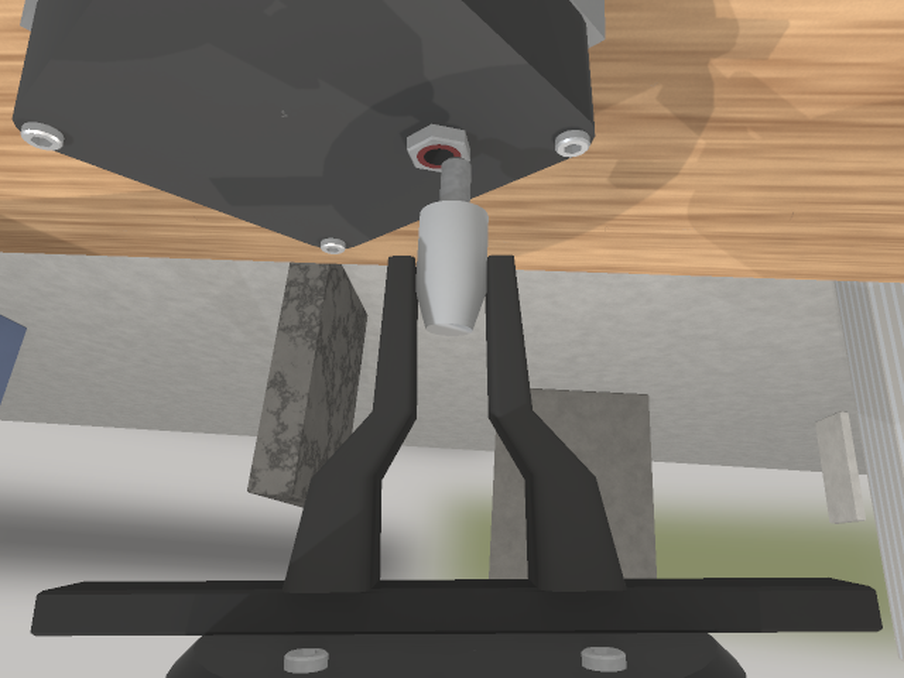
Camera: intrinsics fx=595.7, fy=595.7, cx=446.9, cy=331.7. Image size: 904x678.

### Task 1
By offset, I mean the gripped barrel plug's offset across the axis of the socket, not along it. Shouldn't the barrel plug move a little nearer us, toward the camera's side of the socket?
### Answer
No
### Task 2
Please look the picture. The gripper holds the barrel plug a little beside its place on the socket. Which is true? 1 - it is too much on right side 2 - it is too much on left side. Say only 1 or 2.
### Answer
1
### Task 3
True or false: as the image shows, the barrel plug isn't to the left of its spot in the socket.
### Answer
True
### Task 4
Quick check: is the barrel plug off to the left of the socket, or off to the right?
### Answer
It's off to the right.
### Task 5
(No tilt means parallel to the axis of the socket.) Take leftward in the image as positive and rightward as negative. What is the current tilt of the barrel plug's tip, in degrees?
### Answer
-3°
